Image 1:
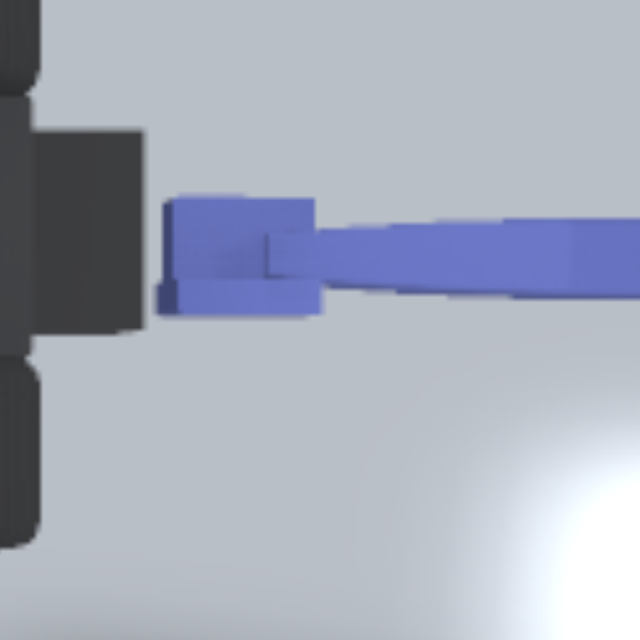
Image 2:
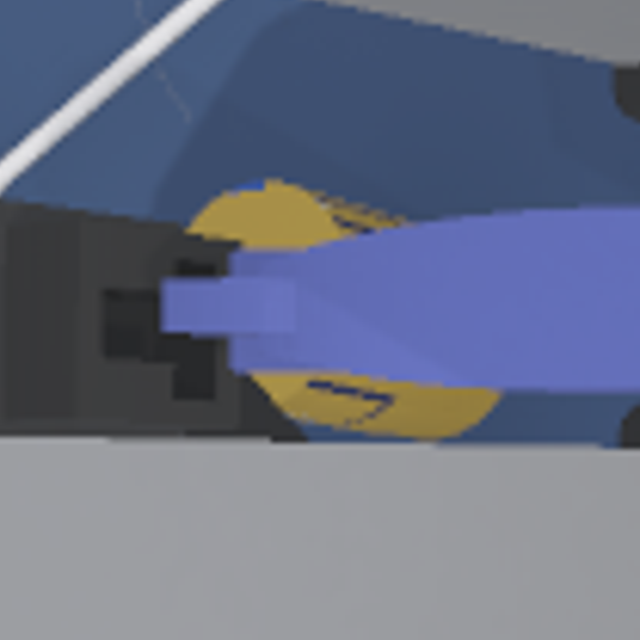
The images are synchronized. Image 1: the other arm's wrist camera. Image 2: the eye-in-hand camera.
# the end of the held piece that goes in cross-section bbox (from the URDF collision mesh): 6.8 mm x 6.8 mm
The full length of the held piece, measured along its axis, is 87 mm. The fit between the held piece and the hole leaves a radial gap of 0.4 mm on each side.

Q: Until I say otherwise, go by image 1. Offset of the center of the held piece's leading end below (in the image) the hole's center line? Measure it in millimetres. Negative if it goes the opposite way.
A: 1.0
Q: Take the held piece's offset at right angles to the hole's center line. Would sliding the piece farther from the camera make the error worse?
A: Yes
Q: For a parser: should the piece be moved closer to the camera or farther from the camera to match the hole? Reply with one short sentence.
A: It should be moved closer to the camera.
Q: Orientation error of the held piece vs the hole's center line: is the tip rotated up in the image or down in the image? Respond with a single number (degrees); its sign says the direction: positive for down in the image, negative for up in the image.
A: 0
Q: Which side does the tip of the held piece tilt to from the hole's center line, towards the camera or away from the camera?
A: away
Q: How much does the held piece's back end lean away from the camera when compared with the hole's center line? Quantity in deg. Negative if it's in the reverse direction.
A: -2
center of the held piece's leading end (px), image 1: (167, 256)
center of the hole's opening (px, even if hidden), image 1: (122, 238)
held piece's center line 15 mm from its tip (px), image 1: (419, 258)
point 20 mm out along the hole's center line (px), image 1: (458, 241)
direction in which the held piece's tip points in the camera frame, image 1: [-1.00, 0.00, -0.10]
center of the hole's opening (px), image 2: (162, 327)
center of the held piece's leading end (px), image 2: (211, 310)
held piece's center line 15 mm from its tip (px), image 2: (406, 306)
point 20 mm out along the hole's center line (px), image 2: (422, 313)
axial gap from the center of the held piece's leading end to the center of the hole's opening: 2.8 mm
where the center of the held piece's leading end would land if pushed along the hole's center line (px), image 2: (177, 312)
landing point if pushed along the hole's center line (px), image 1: (119, 256)
